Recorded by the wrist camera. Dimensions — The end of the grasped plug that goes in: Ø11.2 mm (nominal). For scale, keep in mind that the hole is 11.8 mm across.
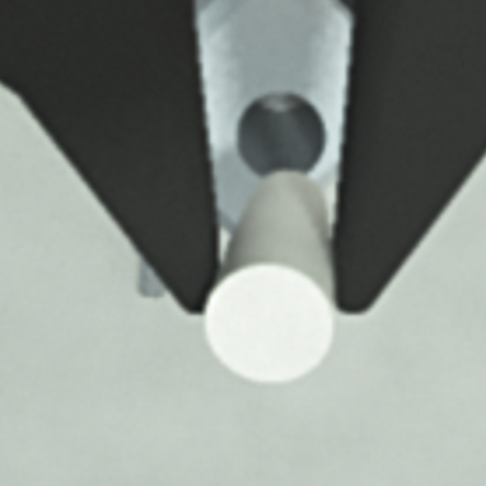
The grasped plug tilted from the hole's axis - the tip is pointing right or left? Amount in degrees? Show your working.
Tip at (288, 209)
20 mm back along its center line: (275, 286)
If it were straight, that would be at (290, 288)
The difference has a component of 14.8 px left
At about 10.11 px/mm, that's 14.8 / 10.11 = 1.5 mm
Its back end leans asin(1.5 / 20) = 4° that way, so its tip points right
=> Right, 4°
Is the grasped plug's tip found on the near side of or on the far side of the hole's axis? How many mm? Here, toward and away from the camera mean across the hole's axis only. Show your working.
Tip at (288, 209), hole at (281, 137)
Gap along the axis ≈ 29.3 mm
Pushed straight in, it lands at (285, 119)
Its miss has a component of 18.2 px to the near side
Scale that way ≈ 7.74 px/mm
Offset = 18.2 / 7.74 = 2.4 mm
=> Near side, 2.4 mm
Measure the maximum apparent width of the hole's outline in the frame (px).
91 px
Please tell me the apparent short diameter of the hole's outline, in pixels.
89 px
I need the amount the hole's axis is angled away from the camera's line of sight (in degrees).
19°
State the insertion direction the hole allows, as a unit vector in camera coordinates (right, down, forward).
[-0.03, -0.61, 0.79]
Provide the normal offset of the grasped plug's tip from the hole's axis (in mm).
2.4 mm
